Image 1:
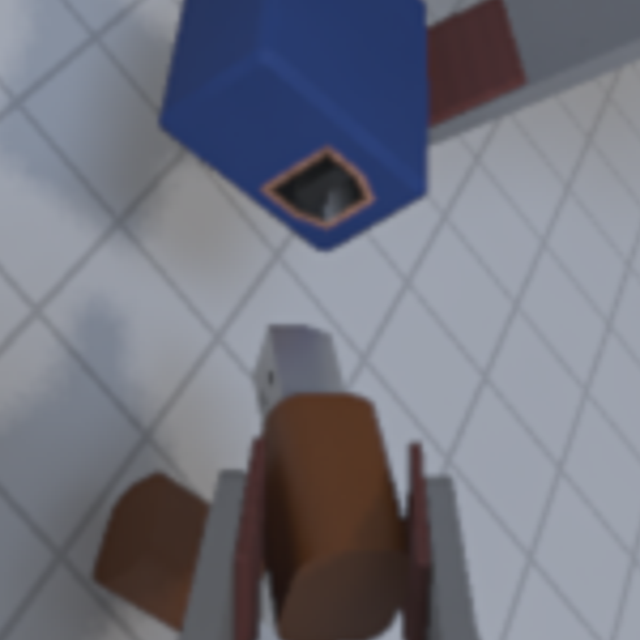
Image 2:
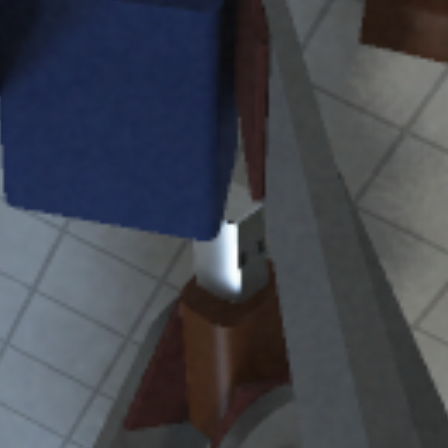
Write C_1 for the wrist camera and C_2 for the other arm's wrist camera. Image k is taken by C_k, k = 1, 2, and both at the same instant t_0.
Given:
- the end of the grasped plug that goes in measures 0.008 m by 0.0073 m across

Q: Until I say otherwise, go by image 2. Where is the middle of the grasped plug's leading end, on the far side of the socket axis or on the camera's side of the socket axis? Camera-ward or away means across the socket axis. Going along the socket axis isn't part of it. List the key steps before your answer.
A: Image 2: tip at (229, 202), socket at (161, 182)
Image 1: tip at (292, 349), socket at (322, 191)
Let g be the gap along the axis, d the offset away from image 2's camera, and s the offset to the right in image 2
s ≈ 9.0 mm
In image 2 it looks 2.6 mm out along the axis: 0.71 g - 0.71 d + 0.03 s = 2.6
In image 1 it looks 17.2 mm out along the axis: 0.71 g + 0.4 d + 0.58 s = 17.2
Solving: g = 12.0 mm, d = 8.7 mm
Answer: far side
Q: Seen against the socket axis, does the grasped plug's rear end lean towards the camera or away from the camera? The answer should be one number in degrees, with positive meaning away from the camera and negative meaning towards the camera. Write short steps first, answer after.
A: Tip at (229, 202)
20 mm back along its center line: (239, 335)
If it were straight, that would be at (228, 310)
The difference has a component of 27.3 px towards the camera
At about 6.36 px/mm, that's 27.3 / 6.36 = 4.3 mm
Its rear end leans asin(4.3 / 20) = 12° that way, so its tip points away from the camera
Answer: -12
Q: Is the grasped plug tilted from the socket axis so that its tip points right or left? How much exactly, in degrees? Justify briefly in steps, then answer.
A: Tip at (229, 202)
20 mm back along its center line: (239, 335)
If it were straight, that would be at (228, 310)
The difference has a component of 10.2 px right
At about 7.11 px/mm, that's 10.2 / 7.11 = 1.4 mm
Its rear end leans asin(1.4 / 20) = 4° that way, so its tip points left
Answer: left, 4°
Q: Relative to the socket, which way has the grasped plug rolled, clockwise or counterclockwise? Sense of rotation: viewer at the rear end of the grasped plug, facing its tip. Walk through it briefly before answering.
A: Across its tip, its midline runs from (209, 216) to (249, 189)
Matched to the socket, that would run from (224, 220) to (234, 185)
So it's rolled about 34° counterclockwise
Answer: counterclockwise
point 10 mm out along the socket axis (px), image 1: (317, 259)
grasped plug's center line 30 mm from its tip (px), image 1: (344, 593)
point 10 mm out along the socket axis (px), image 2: (162, 242)
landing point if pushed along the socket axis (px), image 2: (230, 133)
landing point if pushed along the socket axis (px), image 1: (299, 266)
